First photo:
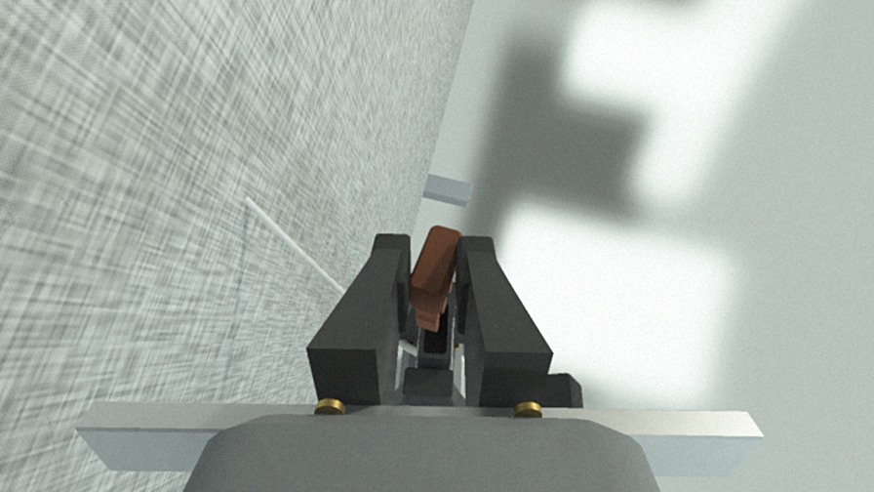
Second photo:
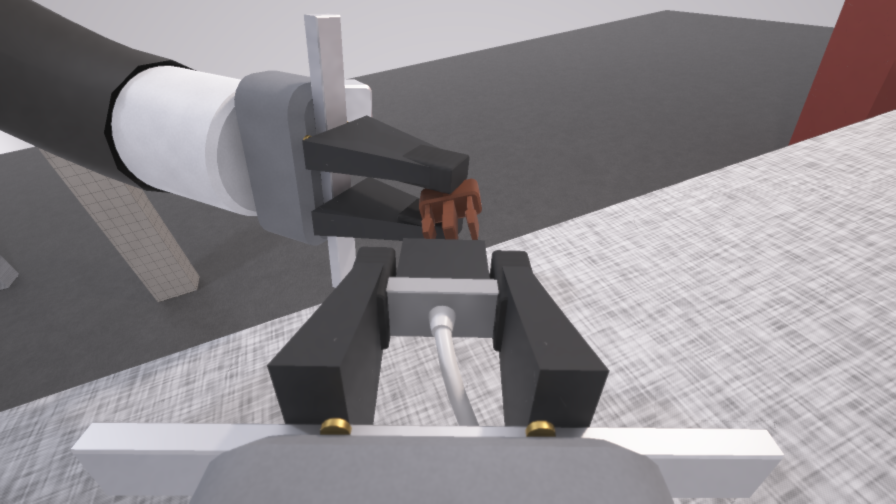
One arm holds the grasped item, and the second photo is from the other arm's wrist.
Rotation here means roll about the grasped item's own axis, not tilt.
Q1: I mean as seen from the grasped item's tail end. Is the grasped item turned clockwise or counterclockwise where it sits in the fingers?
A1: clockwise

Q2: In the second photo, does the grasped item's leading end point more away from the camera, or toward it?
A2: toward

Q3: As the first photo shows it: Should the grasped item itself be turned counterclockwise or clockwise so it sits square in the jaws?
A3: counterclockwise

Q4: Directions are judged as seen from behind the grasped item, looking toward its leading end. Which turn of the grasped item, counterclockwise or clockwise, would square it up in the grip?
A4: counterclockwise
